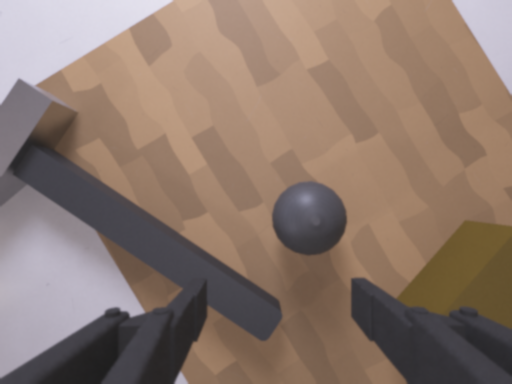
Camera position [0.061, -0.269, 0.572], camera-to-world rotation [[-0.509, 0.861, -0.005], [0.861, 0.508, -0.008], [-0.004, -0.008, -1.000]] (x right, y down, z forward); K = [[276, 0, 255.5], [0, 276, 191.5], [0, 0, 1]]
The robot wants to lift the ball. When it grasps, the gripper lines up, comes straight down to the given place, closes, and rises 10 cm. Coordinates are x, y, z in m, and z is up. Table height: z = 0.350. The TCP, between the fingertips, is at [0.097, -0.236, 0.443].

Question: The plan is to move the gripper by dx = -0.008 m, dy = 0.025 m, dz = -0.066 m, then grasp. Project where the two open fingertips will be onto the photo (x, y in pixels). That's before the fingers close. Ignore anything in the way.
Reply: [260, 270] and [355, 270]

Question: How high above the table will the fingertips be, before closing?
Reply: 0.027 m

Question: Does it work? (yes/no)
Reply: no
